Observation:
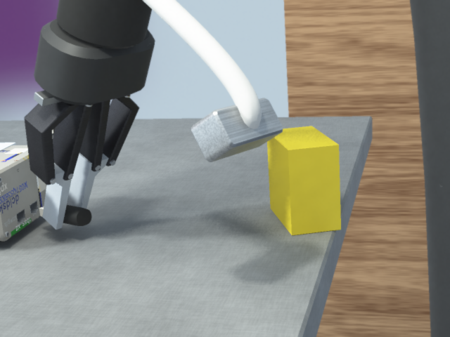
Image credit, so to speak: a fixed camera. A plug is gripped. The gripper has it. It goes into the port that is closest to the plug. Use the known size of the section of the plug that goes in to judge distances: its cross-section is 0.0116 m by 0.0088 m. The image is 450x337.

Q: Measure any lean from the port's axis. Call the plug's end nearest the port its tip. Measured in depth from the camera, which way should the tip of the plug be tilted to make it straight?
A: Toward the camera

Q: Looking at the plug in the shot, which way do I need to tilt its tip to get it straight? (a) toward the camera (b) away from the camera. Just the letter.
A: a

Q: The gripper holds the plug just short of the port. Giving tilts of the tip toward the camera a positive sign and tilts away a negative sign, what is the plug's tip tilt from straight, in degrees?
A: -28°

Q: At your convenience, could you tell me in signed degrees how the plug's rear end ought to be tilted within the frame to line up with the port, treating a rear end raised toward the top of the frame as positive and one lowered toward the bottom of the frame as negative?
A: +6°

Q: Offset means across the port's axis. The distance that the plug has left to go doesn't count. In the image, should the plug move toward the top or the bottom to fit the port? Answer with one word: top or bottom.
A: top

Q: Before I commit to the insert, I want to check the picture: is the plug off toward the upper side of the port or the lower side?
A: It's off toward the lower side in the picture.

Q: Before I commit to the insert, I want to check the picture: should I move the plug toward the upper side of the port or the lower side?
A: Move it toward the upper side in the picture.
